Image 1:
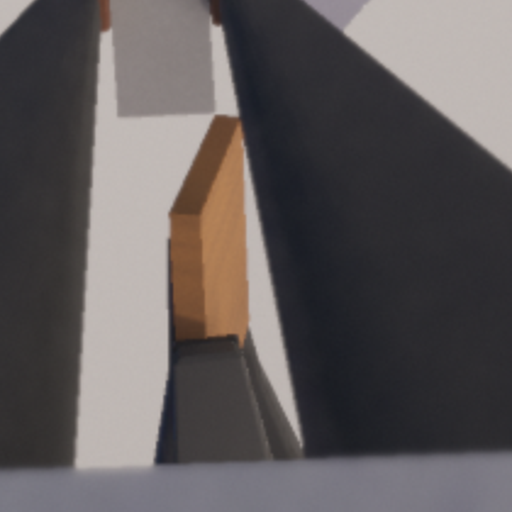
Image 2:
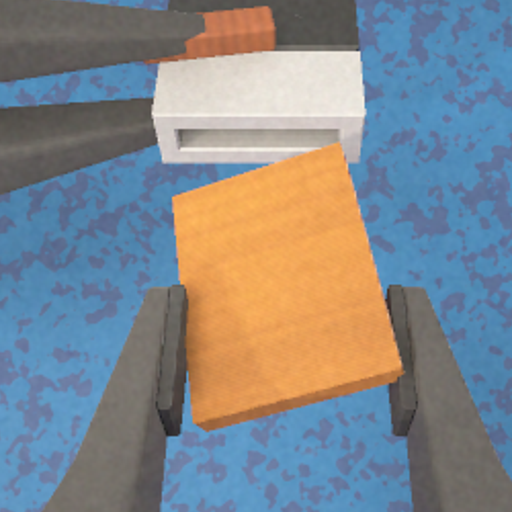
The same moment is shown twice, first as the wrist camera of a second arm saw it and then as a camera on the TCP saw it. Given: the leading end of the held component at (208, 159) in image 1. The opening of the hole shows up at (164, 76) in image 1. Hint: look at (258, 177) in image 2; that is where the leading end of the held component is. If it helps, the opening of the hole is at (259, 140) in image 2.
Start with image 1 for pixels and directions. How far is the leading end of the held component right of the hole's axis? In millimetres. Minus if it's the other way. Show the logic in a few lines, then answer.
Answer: Leading end at (208, 159), hole at (164, 76)
Gap along the axis ≈ 14.1 mm
Pushed straight in, it lands at (202, 73)
Its miss has a component of 38.7 px right
Scale that way ≈ 6.33 px/mm
Offset = 38.7 / 6.33 = 6.1 mm
Answer: 6.1

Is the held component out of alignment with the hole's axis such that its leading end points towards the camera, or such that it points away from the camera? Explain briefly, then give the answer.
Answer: Leading end at (208, 159)
30 mm back along its center line: (215, 322)
If it were straight, that would be at (219, 340)
The difference has a component of 16.0 px away from the camera
At about 3.3 px/mm, that's 16.0 / 3.3 = 4.8 mm
Its rear end leans asin(4.8 / 30) = 9° that way, so its leading end points towards the camera
Answer: towards

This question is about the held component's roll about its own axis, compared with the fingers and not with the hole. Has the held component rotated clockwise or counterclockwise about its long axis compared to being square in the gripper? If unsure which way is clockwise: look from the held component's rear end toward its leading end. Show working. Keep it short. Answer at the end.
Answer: Across its leading end, its midline runs from (193, 158) to (223, 161)
Square in the fingers, that would run from (193, 160) to (223, 159)
So it's rolled about 17° counterclockwise
Answer: counterclockwise

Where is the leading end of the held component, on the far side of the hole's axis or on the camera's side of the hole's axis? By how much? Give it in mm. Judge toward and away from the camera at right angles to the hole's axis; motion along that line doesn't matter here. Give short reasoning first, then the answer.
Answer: Image 1: leading end at (208, 159), hole at (164, 76)
Image 2: leading end at (258, 177), hole at (259, 140)
Let g be the gap along the axis, d the offset away from image 1's camera, and s the offset to the right in image 1
s ≈ 6.1 mm
In image 1 it looks 13.4 mm out along the axis: 0.96 g - 0.28 d + 0.01 s = 13.4
In image 2 it looks 0.0 mm across the axis (right is positive): 1.0 d - 0.07 s = 0.0
Solving: g = 14.0 mm, d = 0.4 mm
Answer: far side, 0.4 mm

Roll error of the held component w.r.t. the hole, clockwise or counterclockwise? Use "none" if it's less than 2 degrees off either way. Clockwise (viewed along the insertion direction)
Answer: counterclockwise

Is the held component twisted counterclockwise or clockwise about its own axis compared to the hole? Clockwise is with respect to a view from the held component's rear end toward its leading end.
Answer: counterclockwise

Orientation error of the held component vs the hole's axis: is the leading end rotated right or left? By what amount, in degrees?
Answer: right, 1 degree
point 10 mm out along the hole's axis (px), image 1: (168, 137)
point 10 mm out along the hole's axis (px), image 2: (258, 181)
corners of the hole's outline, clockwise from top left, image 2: (177, 130), (341, 130), (339, 150), (180, 150)
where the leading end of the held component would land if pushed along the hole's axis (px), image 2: (260, 117)
